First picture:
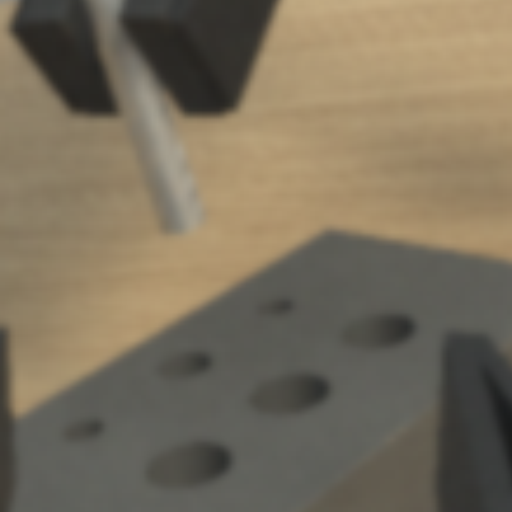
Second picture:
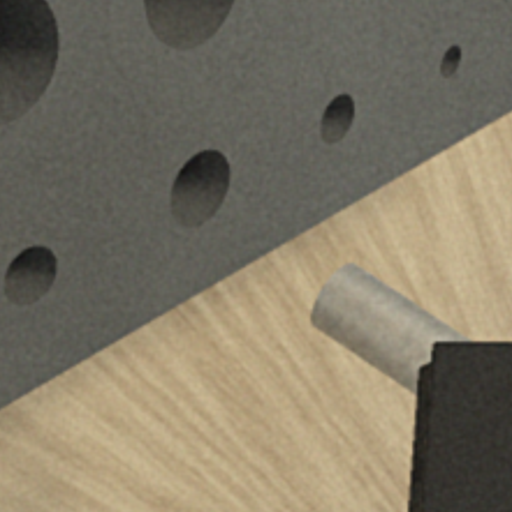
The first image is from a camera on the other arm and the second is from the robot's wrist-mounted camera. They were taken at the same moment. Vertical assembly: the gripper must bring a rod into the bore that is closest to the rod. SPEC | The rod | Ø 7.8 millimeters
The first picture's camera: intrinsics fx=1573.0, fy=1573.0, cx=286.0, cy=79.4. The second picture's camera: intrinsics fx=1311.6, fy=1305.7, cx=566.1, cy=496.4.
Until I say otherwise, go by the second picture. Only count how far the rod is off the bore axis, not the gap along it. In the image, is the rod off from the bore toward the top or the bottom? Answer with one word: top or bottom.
bottom
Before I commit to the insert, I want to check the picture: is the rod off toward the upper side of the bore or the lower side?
It's off toward the lower side in the picture.
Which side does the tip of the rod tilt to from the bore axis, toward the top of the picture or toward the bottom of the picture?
up
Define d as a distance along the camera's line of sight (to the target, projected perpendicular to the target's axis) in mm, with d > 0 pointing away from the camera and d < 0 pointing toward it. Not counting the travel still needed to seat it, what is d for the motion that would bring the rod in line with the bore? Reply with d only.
4.0
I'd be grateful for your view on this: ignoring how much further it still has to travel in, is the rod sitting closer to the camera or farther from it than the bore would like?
closer
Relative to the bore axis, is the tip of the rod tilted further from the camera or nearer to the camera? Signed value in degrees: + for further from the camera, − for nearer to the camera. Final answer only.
-7.8
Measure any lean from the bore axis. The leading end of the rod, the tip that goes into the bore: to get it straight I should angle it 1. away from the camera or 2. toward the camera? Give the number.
1
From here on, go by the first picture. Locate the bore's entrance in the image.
[185, 365]
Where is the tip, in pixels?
[183, 226]
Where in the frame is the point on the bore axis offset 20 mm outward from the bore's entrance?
[164, 255]
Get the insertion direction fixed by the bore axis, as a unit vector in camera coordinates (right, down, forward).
[0.15, 0.95, 0.28]
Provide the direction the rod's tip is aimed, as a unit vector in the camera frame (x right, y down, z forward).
[0.29, 0.93, 0.21]
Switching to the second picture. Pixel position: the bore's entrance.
[200, 189]
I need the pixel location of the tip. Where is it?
[335, 295]
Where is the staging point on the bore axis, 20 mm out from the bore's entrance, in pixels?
[341, 266]
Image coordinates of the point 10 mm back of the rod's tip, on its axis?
[413, 347]
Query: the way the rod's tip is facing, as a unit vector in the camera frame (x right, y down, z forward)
[-0.82, -0.55, 0.15]
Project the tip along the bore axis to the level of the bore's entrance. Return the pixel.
[167, 202]
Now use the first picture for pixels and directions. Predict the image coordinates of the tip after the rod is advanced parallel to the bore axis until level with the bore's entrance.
[207, 352]
